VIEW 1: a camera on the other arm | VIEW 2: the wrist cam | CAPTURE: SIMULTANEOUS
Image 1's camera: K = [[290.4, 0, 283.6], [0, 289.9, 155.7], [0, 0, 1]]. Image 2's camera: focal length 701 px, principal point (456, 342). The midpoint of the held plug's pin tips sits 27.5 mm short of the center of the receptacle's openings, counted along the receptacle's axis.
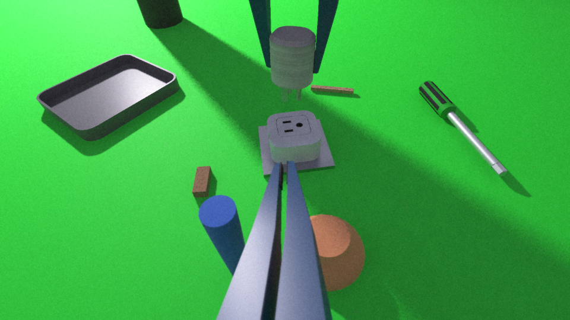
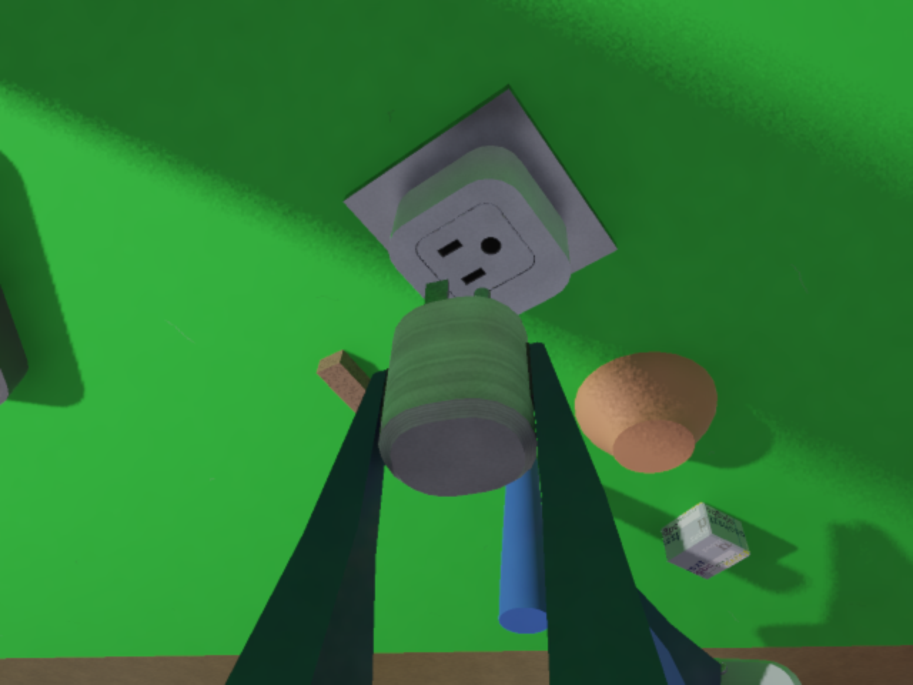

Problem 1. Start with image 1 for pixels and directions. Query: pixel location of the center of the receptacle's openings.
(293, 125)
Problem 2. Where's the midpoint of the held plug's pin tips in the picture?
(291, 98)
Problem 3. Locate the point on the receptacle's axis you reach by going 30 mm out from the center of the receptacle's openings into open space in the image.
(292, 99)
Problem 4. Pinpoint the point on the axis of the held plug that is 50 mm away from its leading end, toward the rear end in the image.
(292, 43)
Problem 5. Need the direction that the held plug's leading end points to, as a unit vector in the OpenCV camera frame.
[0.01, 0.67, 0.74]
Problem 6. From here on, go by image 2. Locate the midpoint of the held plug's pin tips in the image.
(461, 297)
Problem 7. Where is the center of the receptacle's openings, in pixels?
(475, 254)
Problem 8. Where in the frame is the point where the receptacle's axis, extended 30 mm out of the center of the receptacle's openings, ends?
(471, 314)
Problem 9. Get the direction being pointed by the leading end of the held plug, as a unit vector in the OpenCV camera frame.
[0.02, -0.65, 0.76]
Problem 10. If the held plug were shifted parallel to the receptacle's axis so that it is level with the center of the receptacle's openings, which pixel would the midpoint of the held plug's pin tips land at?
(466, 243)
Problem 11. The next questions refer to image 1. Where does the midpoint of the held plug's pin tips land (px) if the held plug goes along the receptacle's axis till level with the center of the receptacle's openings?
(292, 122)
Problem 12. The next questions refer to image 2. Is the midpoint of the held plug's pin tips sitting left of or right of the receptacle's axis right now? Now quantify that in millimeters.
left, 3.0 mm
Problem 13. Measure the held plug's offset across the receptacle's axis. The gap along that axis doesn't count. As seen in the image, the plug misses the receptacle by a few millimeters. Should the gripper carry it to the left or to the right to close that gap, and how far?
To the right, 3.0 mm
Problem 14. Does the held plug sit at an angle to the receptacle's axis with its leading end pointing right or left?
left
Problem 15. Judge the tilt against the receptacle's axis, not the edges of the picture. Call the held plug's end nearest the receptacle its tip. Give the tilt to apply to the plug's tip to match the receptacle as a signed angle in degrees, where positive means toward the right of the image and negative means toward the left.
+2°
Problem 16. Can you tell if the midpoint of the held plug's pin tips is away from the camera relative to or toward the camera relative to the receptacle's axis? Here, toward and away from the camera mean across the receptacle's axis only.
toward
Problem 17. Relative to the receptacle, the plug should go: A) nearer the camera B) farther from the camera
B
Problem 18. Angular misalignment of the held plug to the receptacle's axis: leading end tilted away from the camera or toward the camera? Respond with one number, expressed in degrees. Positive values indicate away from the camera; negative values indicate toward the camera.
0
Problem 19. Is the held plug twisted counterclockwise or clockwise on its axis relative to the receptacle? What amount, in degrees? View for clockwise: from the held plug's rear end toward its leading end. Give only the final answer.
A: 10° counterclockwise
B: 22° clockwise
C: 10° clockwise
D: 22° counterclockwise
B
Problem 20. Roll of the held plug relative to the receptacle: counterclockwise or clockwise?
clockwise
